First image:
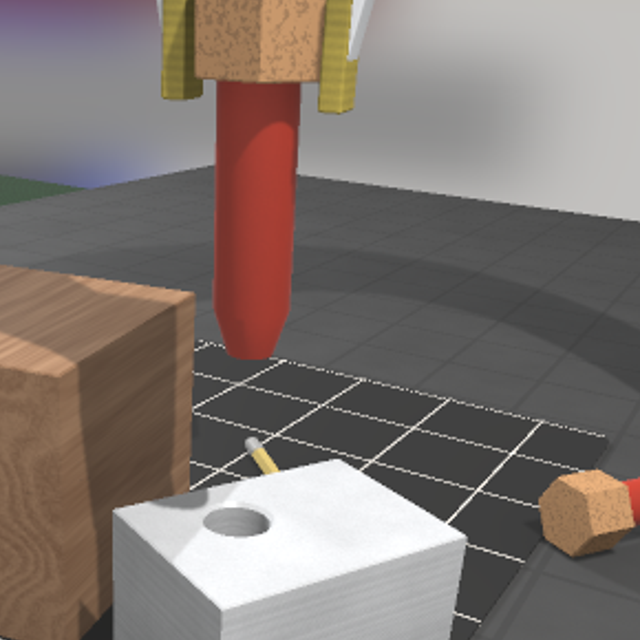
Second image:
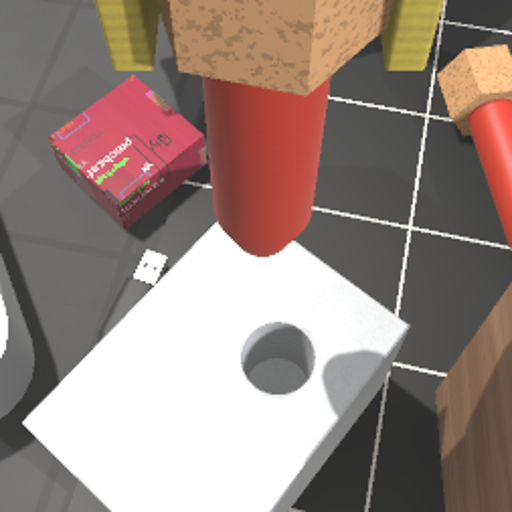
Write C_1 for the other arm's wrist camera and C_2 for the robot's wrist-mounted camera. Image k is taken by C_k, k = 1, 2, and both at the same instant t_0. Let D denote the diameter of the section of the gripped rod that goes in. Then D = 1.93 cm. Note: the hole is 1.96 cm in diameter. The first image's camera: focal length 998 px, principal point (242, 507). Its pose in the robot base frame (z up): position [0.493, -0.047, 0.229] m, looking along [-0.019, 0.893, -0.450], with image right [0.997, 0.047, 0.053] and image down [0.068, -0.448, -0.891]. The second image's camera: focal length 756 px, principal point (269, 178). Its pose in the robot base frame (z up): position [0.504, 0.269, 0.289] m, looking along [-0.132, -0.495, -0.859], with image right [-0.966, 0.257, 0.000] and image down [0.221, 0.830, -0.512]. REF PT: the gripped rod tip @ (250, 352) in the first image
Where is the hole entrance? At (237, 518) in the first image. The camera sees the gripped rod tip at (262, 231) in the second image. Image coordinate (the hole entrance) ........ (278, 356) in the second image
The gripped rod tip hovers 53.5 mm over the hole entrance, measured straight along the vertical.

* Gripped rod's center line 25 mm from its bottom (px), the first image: (253, 254)
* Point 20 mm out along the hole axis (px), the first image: (240, 455)
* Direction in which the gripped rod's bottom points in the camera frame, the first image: [-0.03, 0.89, 0.46]
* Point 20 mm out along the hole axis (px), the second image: (278, 330)
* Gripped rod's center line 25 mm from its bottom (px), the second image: (264, 166)
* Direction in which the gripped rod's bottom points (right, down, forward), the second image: [-0.02, 0.53, 0.85]
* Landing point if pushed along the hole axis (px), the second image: (263, 321)
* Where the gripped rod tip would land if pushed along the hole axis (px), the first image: (239, 535)
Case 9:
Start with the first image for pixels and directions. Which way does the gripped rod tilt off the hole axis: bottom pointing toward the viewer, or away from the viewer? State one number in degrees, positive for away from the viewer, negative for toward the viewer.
1
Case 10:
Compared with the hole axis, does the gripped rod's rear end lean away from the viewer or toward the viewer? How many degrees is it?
1° toward
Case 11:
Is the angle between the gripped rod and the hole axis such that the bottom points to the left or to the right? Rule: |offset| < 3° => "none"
none
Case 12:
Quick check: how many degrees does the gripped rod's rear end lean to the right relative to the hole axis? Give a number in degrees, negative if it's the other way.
-1
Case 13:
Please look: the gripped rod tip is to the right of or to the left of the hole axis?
Right
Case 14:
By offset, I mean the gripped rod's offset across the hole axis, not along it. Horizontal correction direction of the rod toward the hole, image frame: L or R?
L
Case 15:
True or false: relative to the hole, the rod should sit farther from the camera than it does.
True
